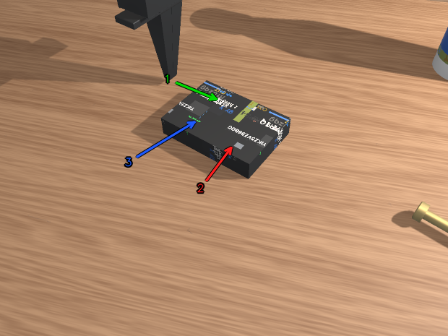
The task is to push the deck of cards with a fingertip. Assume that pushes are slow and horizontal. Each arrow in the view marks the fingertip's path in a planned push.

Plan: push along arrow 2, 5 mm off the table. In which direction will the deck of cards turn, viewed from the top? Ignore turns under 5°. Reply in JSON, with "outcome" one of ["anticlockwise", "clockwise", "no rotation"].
{"outcome": "anticlockwise"}
